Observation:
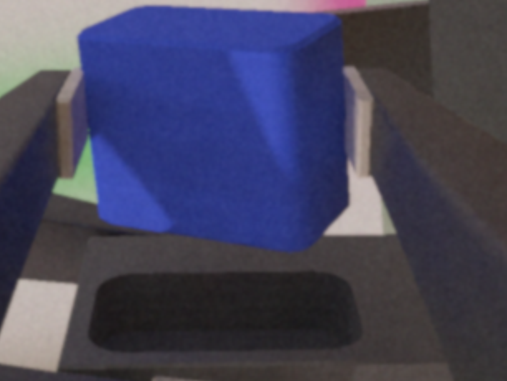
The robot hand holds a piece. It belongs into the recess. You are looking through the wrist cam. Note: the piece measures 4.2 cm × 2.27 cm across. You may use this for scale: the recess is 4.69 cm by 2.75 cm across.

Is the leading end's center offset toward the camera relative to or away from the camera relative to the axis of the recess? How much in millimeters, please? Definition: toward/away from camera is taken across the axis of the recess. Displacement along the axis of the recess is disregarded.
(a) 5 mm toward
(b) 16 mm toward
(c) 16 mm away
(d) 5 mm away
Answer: d

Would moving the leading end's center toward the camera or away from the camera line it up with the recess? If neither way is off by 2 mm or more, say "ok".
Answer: toward

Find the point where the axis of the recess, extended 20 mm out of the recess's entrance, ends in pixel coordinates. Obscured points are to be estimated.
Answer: (225, 204)

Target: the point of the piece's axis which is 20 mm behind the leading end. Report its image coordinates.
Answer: (214, 105)

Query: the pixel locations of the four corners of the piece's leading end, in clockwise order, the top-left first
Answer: (96, 221), (159, 177), (351, 203), (302, 255)

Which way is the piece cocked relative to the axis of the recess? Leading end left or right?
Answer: right

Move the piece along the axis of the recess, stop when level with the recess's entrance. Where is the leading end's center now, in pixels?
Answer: (223, 294)

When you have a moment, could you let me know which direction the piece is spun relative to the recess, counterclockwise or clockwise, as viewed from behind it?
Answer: Clockwise

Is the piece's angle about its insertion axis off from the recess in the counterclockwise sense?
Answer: No.

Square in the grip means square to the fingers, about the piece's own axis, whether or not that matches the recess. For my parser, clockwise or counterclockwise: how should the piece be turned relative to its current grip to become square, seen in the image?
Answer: counterclockwise

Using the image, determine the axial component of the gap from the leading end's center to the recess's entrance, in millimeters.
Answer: 16

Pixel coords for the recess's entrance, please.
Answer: (225, 308)

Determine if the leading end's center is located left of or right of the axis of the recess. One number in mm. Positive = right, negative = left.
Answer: 0

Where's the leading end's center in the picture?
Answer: (224, 212)

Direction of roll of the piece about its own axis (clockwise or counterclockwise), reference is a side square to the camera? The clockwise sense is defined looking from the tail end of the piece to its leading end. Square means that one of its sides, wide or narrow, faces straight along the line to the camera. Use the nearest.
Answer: clockwise
